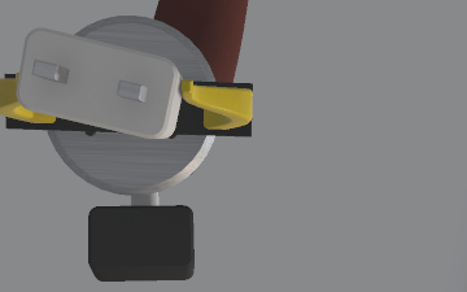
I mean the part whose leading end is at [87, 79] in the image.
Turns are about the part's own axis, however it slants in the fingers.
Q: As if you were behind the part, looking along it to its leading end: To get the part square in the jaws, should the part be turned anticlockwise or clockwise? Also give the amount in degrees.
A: Clockwise, 11 deg
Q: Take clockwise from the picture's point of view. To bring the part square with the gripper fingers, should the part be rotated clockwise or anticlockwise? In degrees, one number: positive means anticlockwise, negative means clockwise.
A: 11
